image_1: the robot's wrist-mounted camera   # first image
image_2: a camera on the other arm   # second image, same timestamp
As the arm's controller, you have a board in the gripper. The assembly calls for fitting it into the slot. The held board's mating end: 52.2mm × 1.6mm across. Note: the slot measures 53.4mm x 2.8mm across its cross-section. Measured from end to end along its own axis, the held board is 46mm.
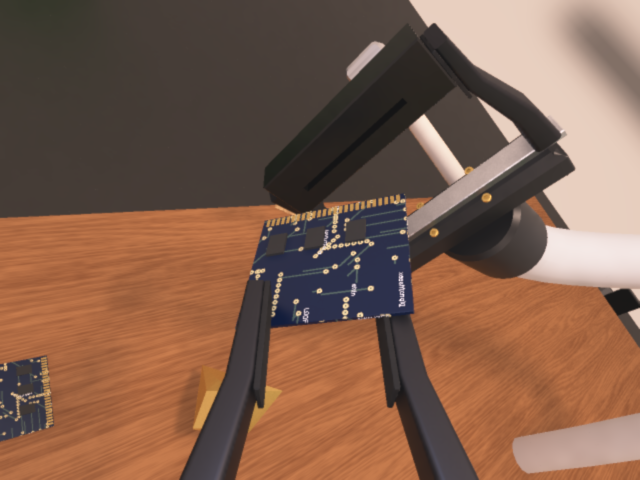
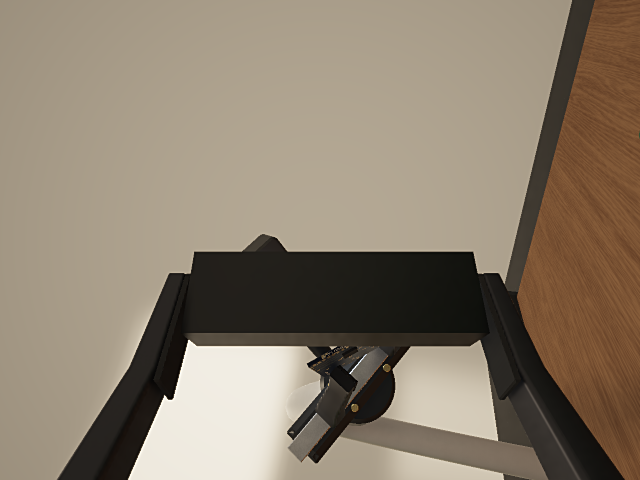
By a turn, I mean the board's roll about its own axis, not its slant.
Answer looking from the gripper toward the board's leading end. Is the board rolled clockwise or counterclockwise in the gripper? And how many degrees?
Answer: counterclockwise, 21°

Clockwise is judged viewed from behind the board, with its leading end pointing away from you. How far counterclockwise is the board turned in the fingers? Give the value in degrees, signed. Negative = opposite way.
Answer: +21
